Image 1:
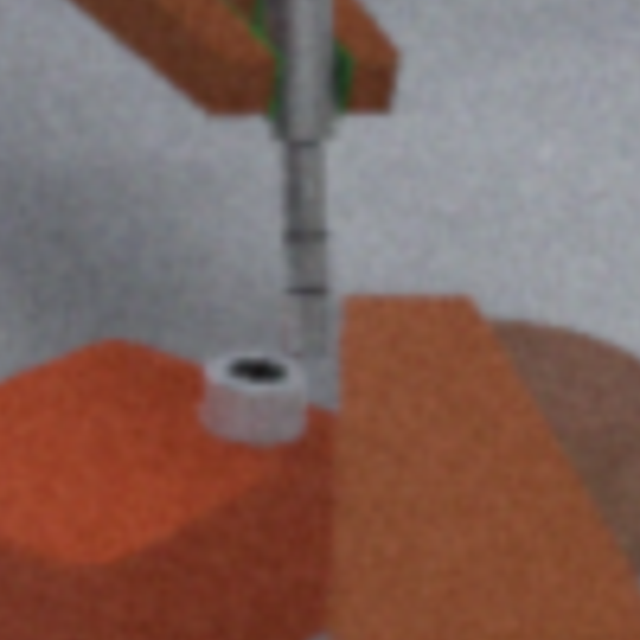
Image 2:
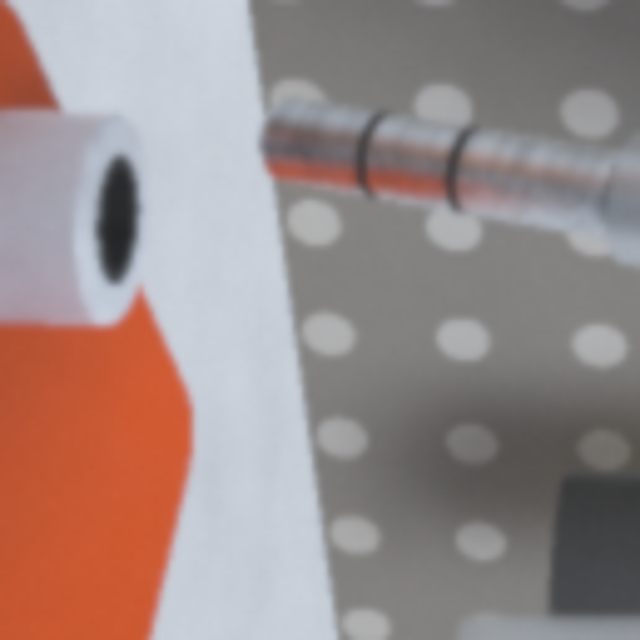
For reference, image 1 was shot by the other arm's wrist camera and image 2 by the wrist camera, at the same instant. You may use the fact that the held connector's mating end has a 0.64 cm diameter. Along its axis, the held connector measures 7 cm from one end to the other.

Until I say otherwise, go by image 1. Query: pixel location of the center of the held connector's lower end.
(308, 357)

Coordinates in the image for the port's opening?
(257, 371)

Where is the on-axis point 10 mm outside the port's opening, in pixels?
(264, 307)

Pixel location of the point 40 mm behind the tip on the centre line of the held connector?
(300, 66)

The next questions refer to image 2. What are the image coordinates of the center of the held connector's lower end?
(274, 136)

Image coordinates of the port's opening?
(118, 219)

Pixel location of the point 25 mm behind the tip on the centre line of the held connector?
(570, 187)

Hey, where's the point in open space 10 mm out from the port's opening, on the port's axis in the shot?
(256, 225)

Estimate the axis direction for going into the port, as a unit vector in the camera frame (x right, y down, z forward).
[-1.00, -0.03, 0.07]

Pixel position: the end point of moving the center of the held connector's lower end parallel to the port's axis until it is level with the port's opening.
(175, 133)

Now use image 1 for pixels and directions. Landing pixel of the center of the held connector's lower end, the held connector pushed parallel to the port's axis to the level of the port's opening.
(303, 408)

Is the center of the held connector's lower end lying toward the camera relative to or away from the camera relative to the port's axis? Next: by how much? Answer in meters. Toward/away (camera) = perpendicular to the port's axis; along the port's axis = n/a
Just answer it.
toward, 0.0118 m

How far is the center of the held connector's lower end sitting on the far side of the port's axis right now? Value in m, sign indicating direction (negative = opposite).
-0.0118

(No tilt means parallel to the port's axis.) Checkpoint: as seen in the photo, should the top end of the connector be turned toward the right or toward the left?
right

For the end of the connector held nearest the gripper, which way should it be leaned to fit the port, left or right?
right

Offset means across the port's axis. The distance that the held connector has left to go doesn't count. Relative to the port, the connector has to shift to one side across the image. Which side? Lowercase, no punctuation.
left

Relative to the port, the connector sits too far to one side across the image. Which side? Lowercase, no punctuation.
right

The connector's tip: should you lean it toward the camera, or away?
away

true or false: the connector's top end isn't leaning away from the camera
false
